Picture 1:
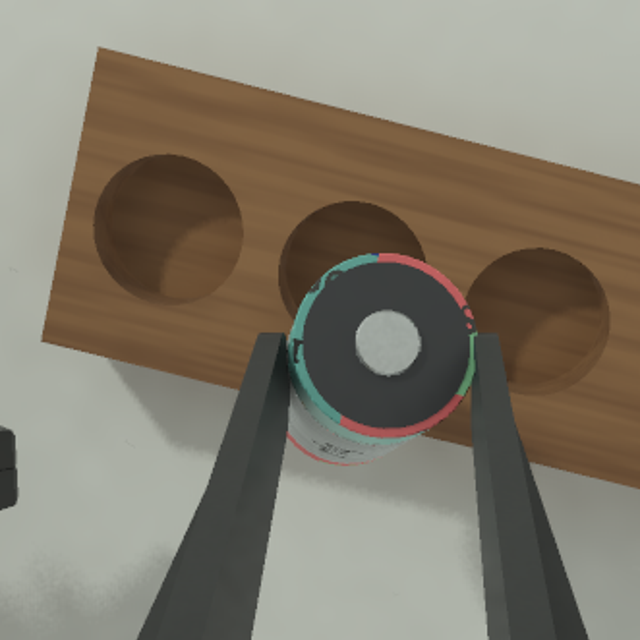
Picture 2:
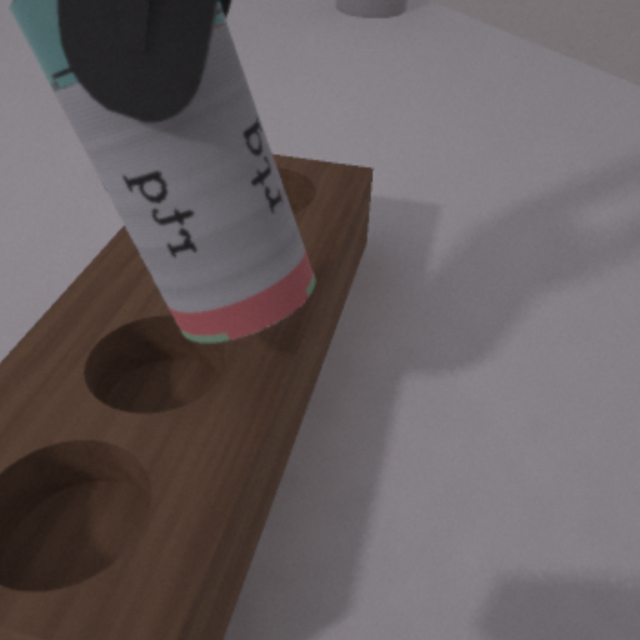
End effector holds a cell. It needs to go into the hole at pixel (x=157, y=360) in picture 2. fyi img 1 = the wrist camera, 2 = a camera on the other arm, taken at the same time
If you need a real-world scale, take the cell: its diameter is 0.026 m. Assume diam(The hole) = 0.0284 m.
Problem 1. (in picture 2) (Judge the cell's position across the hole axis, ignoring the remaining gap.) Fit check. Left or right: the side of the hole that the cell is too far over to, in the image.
Right
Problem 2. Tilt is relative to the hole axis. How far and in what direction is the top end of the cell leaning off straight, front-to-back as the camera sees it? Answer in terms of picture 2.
16° away from the camera
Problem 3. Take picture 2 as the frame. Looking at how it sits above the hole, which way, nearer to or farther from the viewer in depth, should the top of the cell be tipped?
Toward the viewer
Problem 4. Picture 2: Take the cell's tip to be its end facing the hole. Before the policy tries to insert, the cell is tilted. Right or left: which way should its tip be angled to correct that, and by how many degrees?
Left, 15 degrees
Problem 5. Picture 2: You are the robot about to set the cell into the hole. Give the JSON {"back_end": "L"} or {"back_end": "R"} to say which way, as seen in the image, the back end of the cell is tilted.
{"back_end": "L"}
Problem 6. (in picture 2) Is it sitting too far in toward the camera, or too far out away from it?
Too far in toward the camera
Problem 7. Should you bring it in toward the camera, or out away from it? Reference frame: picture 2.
Out away from it
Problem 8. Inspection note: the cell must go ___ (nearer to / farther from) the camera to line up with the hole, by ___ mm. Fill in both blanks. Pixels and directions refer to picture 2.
Farther from, 5.7 mm
